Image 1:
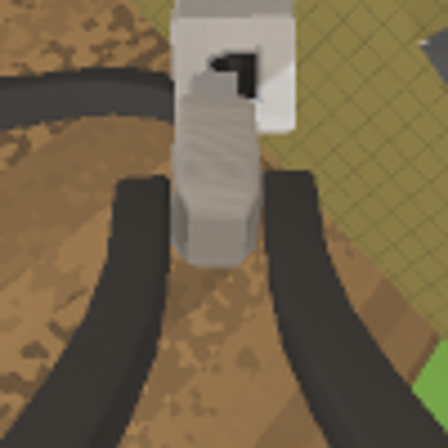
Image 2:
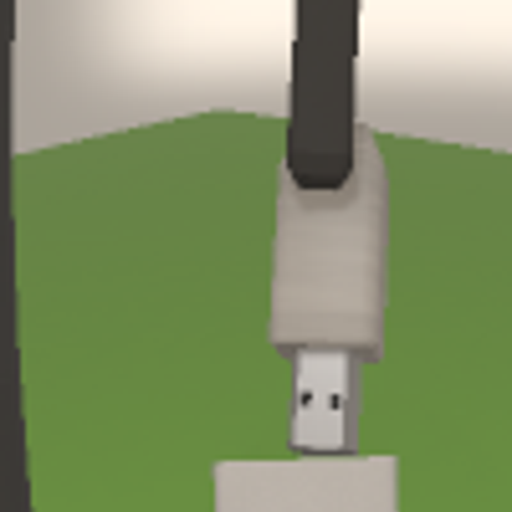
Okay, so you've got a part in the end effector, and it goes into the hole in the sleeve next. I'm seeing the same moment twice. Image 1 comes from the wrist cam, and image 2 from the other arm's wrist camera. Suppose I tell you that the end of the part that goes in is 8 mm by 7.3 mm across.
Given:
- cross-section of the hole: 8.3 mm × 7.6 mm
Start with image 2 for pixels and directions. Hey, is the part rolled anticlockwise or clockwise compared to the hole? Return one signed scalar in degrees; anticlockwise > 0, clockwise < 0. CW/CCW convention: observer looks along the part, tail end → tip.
-7

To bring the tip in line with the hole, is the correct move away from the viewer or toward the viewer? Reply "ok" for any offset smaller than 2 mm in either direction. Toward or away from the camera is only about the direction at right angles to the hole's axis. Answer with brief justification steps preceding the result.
Image 2: tip at (321, 452), hole at (305, 464)
Image 1: tip at (212, 90), hole at (234, 76)
Let g be the gap along the axis, d the offset away from image 2's camera, and s the offset to the right in image 2
s ≈ 2.0 mm
In image 2 it looks 1.3 mm out along the axis: 1.0 g - 0.05 d = 1.3
In image 1 it looks -3.6 mm across the axis (right is positive): 1.0 d + 0.06 s = -3.6
Solving: g = 1.1 mm, d = -3.7 mm
Final answer: Away
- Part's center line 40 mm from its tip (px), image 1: (216, 241)
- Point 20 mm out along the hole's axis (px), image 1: (233, 131)
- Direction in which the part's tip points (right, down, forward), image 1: [0.02, -0.43, 0.90]
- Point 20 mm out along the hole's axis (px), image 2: (299, 303)
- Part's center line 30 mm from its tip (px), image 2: (334, 211)
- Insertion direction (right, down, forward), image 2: [0.03, 0.99, -0.14]
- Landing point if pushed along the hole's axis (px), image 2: (321, 461)
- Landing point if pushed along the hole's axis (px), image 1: (212, 87)

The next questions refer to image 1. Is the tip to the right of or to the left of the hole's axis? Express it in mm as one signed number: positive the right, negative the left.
-3.6
